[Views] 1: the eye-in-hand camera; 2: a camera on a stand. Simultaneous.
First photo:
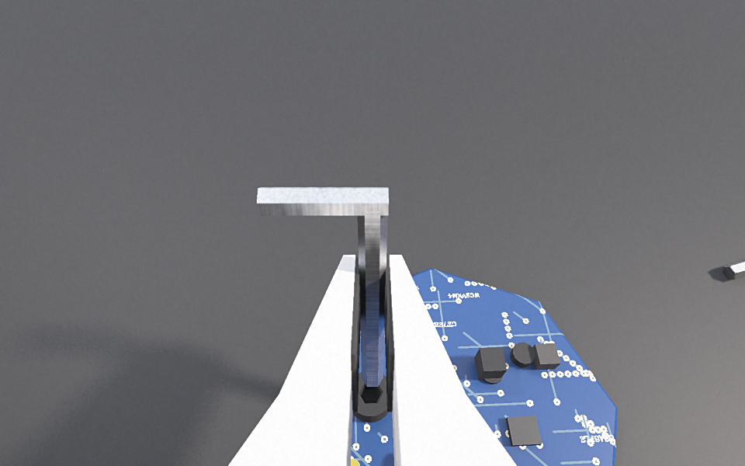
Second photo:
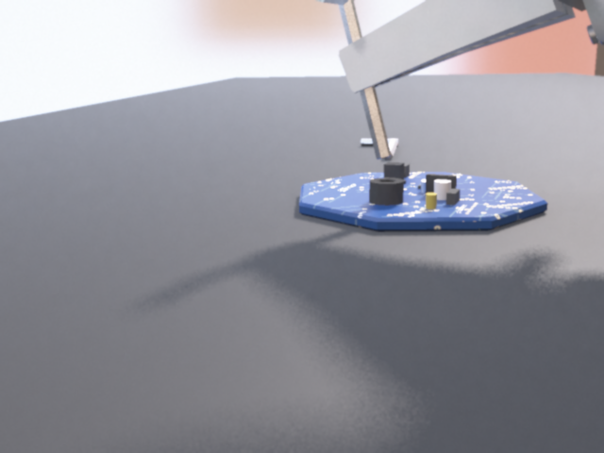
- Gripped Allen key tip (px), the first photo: [372, 379]
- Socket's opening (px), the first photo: [370, 392]
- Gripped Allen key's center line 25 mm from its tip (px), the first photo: [372, 307]
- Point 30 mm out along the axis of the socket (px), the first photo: [369, 348]
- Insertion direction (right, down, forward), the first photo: [0.00, 0.57, 0.82]
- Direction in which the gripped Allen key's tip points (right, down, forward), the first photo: [0.00, 0.76, 0.64]
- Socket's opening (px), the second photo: [386, 180]
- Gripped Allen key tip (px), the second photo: [384, 157]
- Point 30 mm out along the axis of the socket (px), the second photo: [388, 84]
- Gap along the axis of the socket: 7.2 mm
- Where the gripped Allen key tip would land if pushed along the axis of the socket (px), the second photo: [383, 180]
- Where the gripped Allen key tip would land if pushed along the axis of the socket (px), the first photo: [372, 387]

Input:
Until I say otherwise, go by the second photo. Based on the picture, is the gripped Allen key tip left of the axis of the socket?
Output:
Yes

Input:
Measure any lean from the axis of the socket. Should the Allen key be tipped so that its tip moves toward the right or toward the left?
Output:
Its tip should move toward the left.

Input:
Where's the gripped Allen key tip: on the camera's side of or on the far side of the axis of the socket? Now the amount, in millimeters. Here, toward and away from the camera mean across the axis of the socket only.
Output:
0.9 mm to the far side

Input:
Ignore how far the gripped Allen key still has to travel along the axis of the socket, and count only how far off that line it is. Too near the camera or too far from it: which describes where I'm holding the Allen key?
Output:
Too far from it.

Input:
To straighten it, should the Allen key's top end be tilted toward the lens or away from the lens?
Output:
Toward the lens, 5 degrees.

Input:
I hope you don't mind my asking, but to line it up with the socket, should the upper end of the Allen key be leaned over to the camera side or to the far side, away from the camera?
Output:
Camera side
